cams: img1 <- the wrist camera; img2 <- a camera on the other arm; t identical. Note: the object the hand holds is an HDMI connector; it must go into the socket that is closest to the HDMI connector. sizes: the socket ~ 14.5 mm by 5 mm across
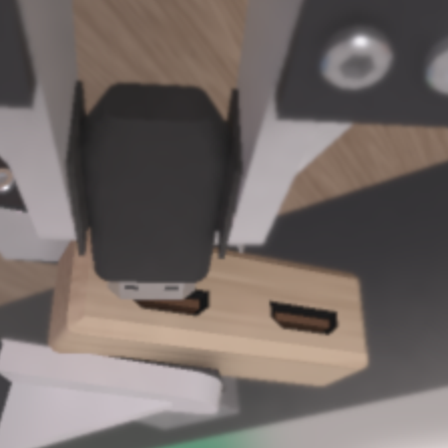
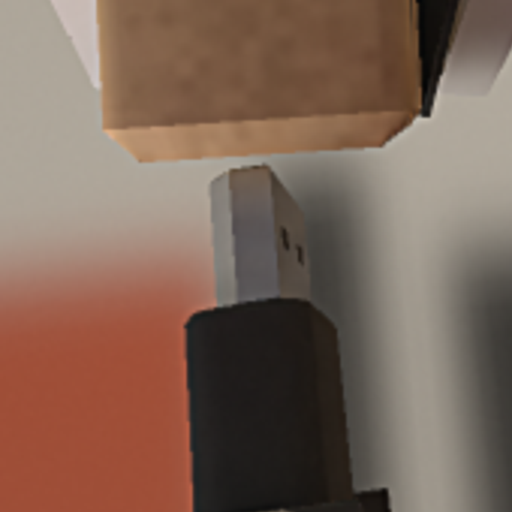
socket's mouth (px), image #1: (170, 298)
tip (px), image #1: (151, 287)
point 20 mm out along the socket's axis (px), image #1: (219, 252)
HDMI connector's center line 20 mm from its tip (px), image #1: (153, 222)
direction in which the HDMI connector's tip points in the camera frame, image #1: [-0.12, 0.56, 0.82]
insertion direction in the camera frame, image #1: [-0.43, 0.45, 0.78]
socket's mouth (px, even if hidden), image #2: (263, 147)
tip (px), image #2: (256, 192)
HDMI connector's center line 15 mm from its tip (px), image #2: (273, 410)
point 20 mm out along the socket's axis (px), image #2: (278, 411)
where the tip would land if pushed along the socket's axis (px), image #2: (254, 149)
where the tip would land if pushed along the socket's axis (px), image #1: (145, 293)
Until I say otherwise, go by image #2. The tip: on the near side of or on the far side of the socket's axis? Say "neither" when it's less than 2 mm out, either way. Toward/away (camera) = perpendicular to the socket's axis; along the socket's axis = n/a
near side
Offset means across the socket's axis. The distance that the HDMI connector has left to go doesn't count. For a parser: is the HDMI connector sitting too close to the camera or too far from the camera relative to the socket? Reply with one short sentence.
It is too close to the camera.
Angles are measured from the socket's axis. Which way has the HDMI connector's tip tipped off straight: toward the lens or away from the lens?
Away from the lens, by 19°.
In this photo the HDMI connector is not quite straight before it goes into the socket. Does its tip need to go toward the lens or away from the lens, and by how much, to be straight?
Toward the lens, 19°
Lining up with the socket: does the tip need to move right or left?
right
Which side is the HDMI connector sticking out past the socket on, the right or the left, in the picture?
left
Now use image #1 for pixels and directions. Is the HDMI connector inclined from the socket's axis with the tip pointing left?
no
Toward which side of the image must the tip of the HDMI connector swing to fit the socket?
Left
